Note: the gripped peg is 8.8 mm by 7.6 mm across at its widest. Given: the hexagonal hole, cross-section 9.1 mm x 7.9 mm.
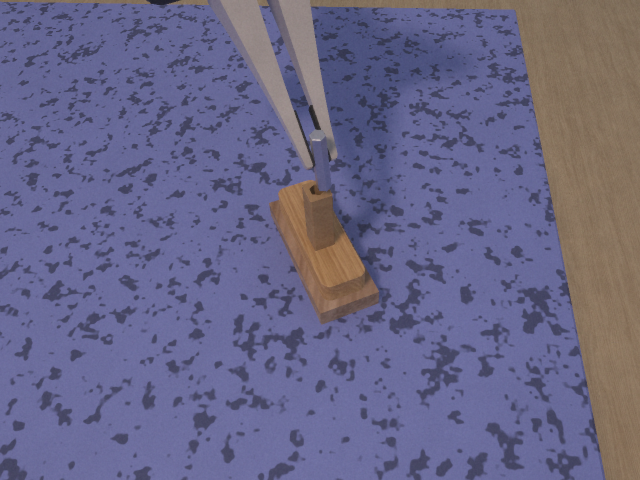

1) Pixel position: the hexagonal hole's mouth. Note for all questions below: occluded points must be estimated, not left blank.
[317, 189]
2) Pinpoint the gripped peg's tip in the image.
[324, 186]
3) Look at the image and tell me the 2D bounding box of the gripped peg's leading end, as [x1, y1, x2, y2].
[317, 181, 330, 191]
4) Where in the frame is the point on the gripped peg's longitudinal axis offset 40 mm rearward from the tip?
[317, 135]
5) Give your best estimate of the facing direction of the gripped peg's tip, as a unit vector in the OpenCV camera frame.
[0.09, 0.56, 0.82]
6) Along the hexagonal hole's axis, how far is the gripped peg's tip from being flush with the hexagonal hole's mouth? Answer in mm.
4 mm
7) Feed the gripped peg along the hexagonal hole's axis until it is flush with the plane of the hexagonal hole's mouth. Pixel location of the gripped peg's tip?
[324, 191]
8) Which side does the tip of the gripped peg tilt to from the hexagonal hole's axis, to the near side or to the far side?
Far side
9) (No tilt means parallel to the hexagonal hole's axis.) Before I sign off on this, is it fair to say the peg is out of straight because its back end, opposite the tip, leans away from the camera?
No
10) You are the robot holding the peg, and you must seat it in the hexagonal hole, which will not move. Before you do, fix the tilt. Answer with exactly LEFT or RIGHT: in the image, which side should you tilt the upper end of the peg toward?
RIGHT
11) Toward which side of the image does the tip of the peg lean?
Right
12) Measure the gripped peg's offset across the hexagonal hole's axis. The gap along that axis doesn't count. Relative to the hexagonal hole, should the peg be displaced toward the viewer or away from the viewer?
Away from the viewer
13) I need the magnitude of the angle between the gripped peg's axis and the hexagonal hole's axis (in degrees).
5°
